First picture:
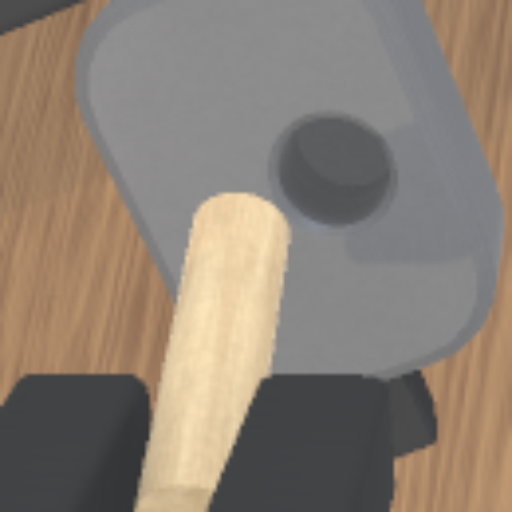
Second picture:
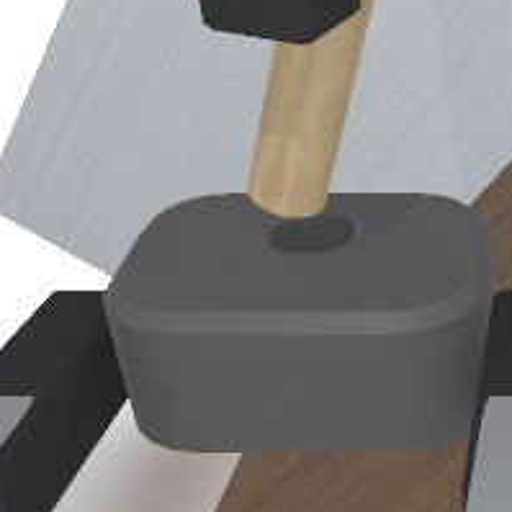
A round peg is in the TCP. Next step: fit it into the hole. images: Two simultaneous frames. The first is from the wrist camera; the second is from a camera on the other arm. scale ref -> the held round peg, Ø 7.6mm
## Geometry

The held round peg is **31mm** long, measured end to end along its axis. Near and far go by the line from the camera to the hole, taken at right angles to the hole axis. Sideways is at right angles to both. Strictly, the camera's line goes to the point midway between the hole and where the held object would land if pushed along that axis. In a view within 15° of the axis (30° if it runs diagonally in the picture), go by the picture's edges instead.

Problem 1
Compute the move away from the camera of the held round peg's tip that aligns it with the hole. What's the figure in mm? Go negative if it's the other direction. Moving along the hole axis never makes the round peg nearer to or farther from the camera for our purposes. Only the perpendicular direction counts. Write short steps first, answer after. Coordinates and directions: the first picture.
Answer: The first picture: tip at [241, 230], hole at [332, 175]
The second picture: tip at [286, 193], hole at [311, 228]
Let g be the gap along the axis, d the offset away from the first picture's camera, and s the offset to the right in the first picture
s ≈ -4.6 mm
In the first picture it looks 7.0 mm out along the axis: 0.33 g + 0.94 d + 0.04 s = 7.0
In the second picture it looks 3.6 mm out along the axis: 0.88 g - 0.42 d + 0.21 s = 3.6
Solving: g = 7.6 mm, d = 5.0 mm
Answer: -5.0
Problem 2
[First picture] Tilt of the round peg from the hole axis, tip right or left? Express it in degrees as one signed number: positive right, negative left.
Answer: -10
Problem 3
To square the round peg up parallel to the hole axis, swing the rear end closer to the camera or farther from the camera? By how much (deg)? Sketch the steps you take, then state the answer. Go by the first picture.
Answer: Tip at [241, 230]
20 mm back along its center line: [210, 407]
If it were straight, that would be at [191, 325]
The difference has a component of 73.4 px farther from the camera
At about 12.69 px/mm, that's 73.4 / 12.69 = 5.8 mm
Its rear end leans asin(5.8 / 20) = 17° that way, so its tip points closer to the camera
Answer: closer, 17°
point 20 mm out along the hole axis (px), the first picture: [296, 258]
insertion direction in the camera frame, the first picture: [0.01, -0.46, 0.89]
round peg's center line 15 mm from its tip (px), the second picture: [315, 59]
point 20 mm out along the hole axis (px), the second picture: [283, 44]
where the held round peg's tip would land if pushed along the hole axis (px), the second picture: [297, 260]
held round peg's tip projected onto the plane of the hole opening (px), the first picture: [257, 200]
